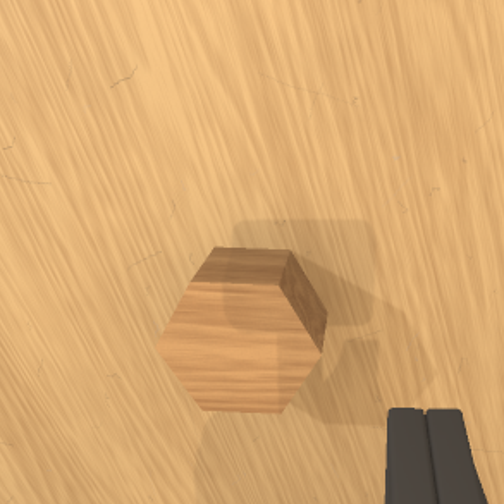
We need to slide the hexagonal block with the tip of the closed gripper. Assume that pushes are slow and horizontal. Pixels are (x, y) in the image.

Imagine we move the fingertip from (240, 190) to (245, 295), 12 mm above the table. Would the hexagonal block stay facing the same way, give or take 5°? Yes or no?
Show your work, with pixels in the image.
In the image, it goes mostly down.
The center of mass is at (247, 328). Projected to the push's height, it's at (249, 322).
The push's line passes through the center of mass.
Pushing down, through the center of mass, slides it with almost no turn.
Answer: Yes
